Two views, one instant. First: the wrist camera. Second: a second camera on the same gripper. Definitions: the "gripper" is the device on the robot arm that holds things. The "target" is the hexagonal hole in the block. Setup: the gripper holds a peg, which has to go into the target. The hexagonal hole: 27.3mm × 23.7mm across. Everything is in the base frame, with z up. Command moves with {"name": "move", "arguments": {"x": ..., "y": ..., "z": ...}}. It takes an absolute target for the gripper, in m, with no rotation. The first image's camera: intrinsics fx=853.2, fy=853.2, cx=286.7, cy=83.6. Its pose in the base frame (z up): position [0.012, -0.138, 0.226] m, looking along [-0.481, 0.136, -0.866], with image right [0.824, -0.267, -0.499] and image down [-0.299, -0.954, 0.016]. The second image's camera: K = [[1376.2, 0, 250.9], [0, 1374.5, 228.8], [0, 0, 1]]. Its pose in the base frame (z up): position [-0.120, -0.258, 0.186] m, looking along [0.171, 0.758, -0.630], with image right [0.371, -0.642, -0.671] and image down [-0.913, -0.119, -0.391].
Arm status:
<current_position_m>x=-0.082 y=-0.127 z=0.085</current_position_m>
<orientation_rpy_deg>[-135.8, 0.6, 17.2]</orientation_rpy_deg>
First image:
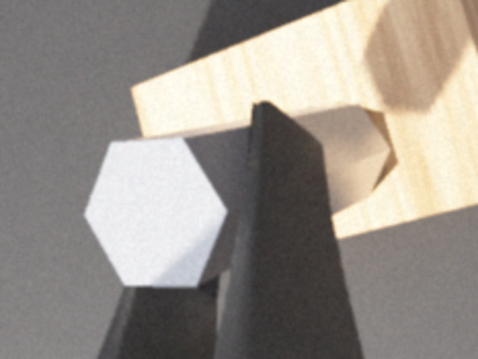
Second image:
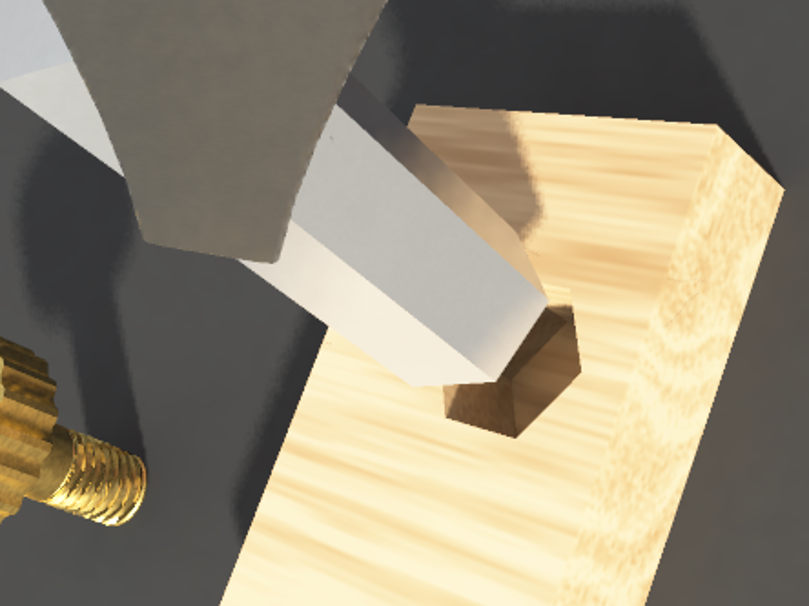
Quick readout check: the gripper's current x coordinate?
-0.082 m
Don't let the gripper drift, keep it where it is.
{"name": "move", "arguments": {"x": -0.082, "y": -0.127, "z": 0.085}}
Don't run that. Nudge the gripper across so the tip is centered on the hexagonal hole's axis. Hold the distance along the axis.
{"name": "move", "arguments": {"x": -0.085, "y": -0.127, "z": 0.085}}
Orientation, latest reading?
[-135.8, 0.6, 17.2]
